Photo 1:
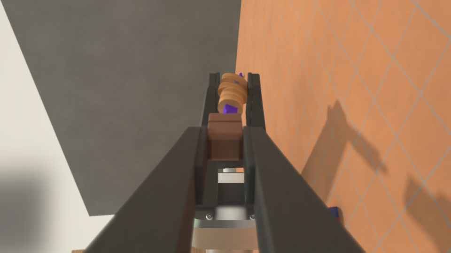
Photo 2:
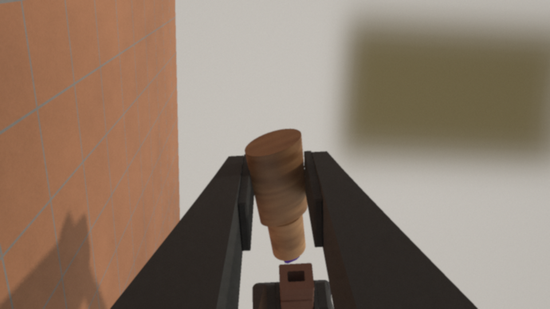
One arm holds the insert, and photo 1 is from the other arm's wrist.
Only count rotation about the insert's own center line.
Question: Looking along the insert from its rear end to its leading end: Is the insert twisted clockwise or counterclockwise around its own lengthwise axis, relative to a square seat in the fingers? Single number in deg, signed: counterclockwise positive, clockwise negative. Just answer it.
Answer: +21
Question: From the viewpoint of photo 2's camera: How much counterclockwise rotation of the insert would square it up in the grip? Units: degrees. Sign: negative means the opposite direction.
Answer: -21
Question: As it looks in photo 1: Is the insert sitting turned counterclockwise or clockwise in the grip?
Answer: Clockwise
